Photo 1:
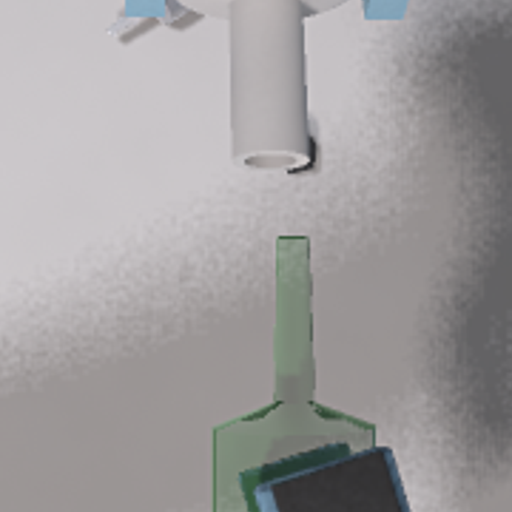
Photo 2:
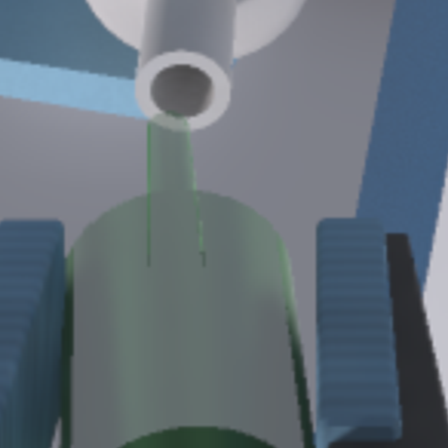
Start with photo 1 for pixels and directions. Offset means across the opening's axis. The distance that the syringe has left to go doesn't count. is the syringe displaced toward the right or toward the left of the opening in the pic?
toward the right
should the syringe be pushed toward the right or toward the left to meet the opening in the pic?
toward the left
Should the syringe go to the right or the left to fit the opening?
It should go to the left.
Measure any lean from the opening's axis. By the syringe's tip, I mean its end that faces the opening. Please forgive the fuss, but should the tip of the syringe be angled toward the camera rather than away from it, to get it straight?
No
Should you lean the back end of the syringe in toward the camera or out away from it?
toward
